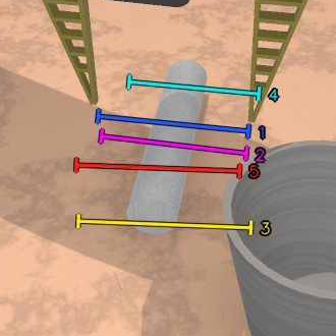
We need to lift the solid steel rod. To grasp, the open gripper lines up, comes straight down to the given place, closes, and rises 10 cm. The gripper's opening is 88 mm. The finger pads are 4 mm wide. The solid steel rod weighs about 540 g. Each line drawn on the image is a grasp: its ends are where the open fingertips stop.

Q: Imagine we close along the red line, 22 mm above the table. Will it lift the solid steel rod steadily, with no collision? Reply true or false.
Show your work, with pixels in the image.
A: Open fingertips: [76, 165] and [239, 171]
Way in: clear.
The fingers overlap it by 4 mm from their tips.
They meet a corner or a slope.
That's too steep for friction to hold.
Answer: false
